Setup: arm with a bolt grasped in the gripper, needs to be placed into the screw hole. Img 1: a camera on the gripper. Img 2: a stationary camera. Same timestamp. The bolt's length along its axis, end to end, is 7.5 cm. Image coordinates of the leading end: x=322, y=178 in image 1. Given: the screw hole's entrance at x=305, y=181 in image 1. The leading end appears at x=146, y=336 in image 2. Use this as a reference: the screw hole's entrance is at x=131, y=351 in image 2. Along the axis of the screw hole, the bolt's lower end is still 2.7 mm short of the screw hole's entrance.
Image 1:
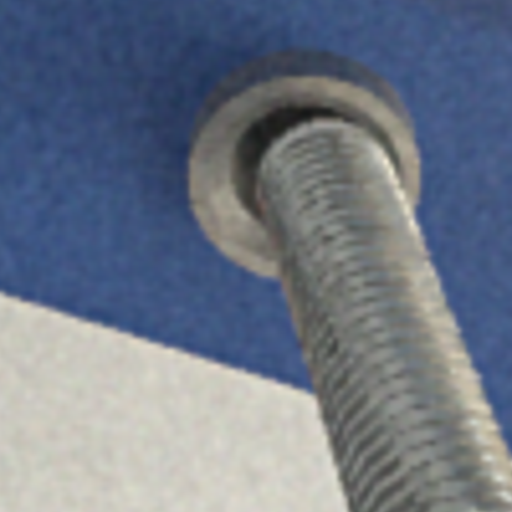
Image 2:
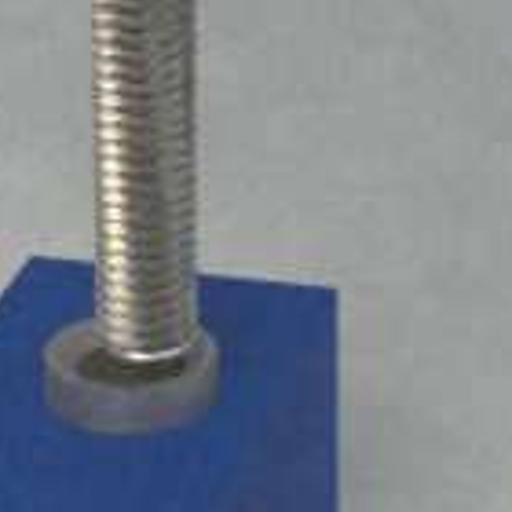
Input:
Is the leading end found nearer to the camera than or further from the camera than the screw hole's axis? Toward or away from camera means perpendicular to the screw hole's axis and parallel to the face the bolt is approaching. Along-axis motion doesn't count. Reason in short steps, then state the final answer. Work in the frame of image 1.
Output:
Image 1: leading end at x=322, y=178, screw hole at x=305, y=181
Image 2: leading end at x=146, y=336, screw hole at x=131, y=351
Let g be the gap along the axis, d the offset away from image 1's camera, and s the offset to the right in image 1
s ≈ 1.6 mm
In image 1 it looks -0.2 mm out along the axis: 0.47 g + 0.88 d - 0.01 s = -0.2
In image 2 it looks 1.8 mm out along the axis: 0.89 g - 0.06 d - 0.45 s = 1.8
Solving: g = 2.7 mm, d = -1.7 mm
Final answer: Nearer

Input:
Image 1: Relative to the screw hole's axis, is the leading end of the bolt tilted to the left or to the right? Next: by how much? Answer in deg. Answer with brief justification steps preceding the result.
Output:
Leading end at x=322, y=178
30 mm back along its center line: x=386, y=360
If it were straight, that would be at x=337, y=364
The difference has a component of 49.1 px to the right
At about 13.4 px/mm, that's 49.1 / 13.4 = 3.7 mm
Its back end leans asin(3.7 / 30) = 7° that way, so its leading end points to the left
Final answer: 7 degrees left
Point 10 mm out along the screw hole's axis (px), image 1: x=308, y=237
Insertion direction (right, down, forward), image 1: [-0.10, -0.52, 0.85]
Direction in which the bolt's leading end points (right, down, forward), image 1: [-0.22, -0.51, 0.83]
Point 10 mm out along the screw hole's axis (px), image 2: x=129, y=275
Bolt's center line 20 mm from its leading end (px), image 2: x=145, y=191
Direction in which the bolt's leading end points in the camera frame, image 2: [-0.03, 0.84, 0.54]
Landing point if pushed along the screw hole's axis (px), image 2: x=147, y=356
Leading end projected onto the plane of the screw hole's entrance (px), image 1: x=321, y=163

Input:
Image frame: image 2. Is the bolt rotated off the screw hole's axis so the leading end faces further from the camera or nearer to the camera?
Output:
Further

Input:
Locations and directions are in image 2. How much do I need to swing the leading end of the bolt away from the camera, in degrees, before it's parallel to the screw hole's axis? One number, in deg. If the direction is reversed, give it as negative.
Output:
-7
